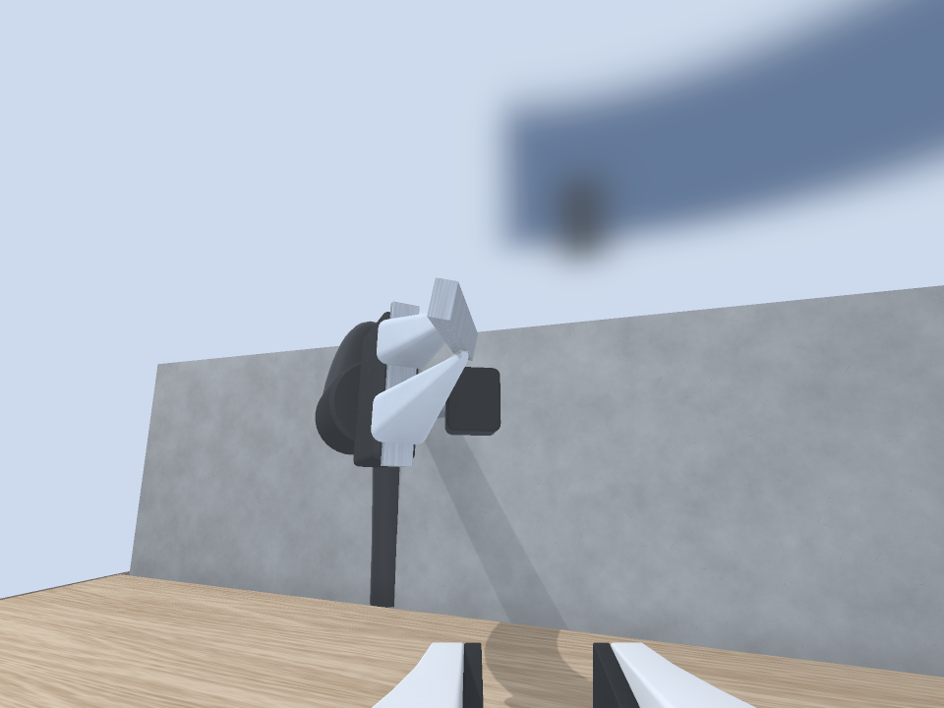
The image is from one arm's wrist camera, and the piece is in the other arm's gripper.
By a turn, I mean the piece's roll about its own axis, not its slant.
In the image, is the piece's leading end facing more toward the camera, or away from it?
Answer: Toward

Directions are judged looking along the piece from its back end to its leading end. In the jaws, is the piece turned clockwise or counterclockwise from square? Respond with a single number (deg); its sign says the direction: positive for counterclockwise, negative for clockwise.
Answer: 12

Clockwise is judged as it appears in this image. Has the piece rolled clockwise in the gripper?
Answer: Yes
